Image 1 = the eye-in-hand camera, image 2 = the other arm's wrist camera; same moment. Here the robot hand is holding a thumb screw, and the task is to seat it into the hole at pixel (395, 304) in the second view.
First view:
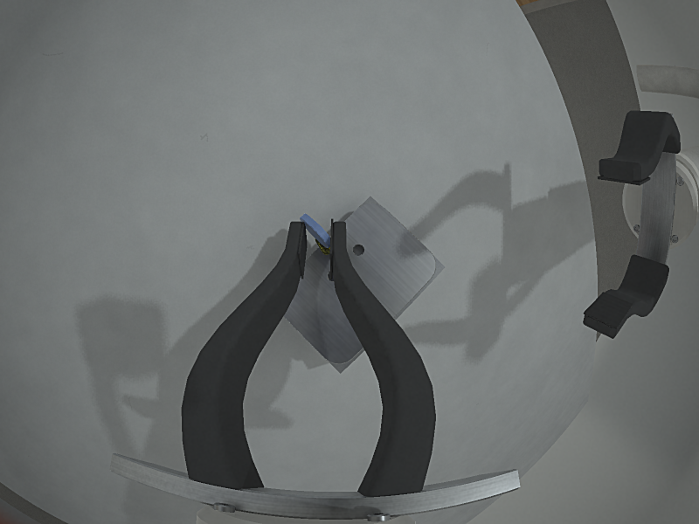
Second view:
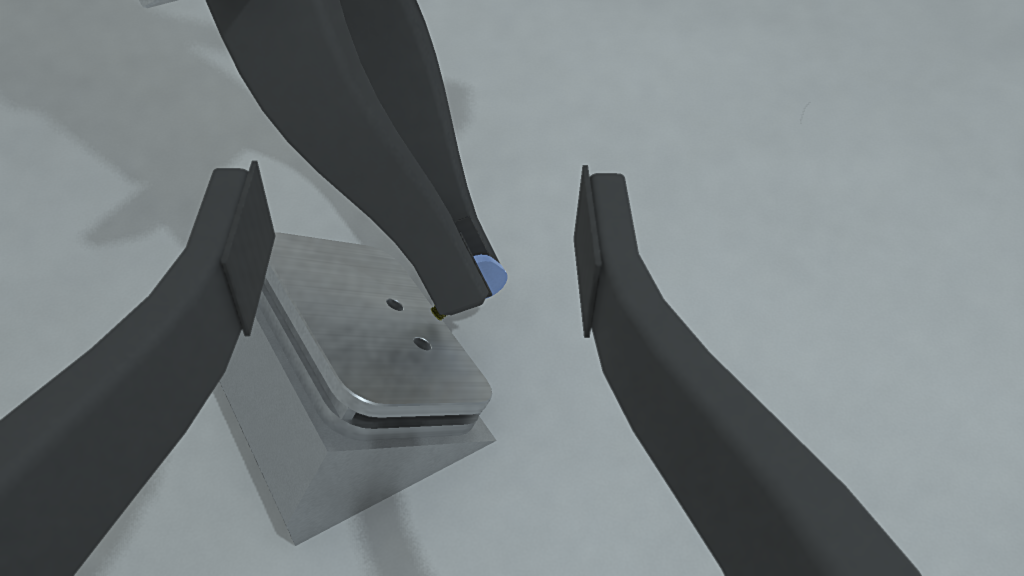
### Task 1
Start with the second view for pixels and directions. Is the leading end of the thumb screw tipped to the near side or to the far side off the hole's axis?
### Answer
Near side

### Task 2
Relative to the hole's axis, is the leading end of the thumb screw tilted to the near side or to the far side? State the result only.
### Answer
Near side

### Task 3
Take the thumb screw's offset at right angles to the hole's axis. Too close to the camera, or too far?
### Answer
Too far.

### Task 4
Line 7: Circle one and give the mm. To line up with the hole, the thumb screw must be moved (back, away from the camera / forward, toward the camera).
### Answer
Forward, toward the camera, 2.5 mm

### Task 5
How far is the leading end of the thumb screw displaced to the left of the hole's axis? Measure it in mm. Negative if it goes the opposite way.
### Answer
-11.8

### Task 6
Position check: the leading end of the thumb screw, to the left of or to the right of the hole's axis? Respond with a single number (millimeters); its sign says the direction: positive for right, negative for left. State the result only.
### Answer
11.8

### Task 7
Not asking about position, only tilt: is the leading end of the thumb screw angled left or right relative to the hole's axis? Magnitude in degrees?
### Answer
Left, 19.6°

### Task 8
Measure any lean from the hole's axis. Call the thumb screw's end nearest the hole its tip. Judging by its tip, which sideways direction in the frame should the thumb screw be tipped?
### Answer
Right
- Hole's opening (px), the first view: (332, 275)
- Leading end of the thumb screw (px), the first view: (327, 250)
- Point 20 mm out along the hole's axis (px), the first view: (327, 272)
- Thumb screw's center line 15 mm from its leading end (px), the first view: (317, 234)
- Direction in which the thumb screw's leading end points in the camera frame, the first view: [0.21, 0.44, 0.87]
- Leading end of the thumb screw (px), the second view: (435, 314)
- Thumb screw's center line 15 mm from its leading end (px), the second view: (473, 283)
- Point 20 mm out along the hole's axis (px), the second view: (425, 250)
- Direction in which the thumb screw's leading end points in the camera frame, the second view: [-0.76, 0.62, 0.18]
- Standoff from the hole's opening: 2.4 mm
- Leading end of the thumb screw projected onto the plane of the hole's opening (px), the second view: (432, 320)
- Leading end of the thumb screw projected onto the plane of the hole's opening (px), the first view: (327, 251)

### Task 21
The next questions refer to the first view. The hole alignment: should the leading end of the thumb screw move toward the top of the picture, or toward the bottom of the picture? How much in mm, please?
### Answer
Down, 11.8 mm

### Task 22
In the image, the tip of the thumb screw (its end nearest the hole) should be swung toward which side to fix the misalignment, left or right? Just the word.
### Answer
left
